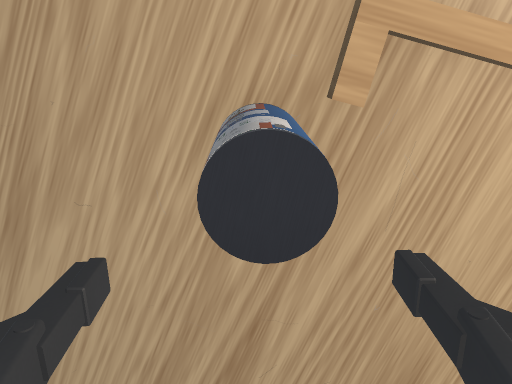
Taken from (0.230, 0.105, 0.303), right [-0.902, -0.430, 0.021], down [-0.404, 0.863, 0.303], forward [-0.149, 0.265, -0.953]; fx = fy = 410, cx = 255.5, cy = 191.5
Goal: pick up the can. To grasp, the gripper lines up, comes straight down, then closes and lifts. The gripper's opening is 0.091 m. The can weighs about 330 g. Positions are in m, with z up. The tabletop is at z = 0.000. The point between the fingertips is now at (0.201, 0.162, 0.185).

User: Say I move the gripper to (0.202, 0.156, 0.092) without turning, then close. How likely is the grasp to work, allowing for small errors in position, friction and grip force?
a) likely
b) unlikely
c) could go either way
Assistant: a

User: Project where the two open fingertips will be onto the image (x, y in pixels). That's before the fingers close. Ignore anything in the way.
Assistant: (168, 177) and (338, 173)

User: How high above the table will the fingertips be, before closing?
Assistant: 0.092 m
